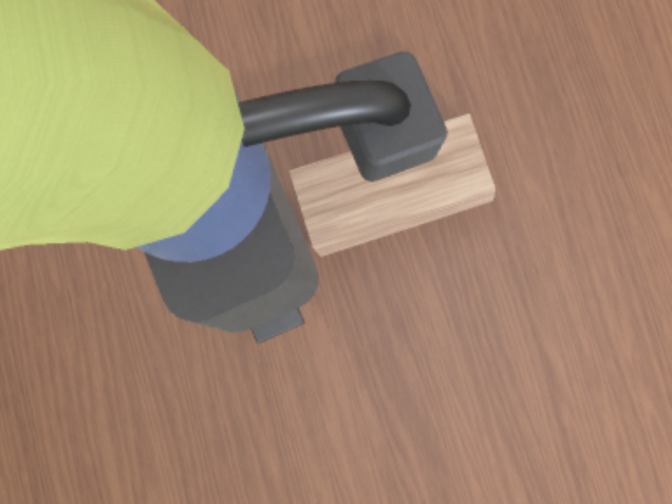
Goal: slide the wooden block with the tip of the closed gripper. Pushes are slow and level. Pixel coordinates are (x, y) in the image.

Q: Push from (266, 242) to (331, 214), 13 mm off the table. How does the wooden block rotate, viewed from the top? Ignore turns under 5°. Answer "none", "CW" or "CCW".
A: none

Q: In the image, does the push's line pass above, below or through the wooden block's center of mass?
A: Through it

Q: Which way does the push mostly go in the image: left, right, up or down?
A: right
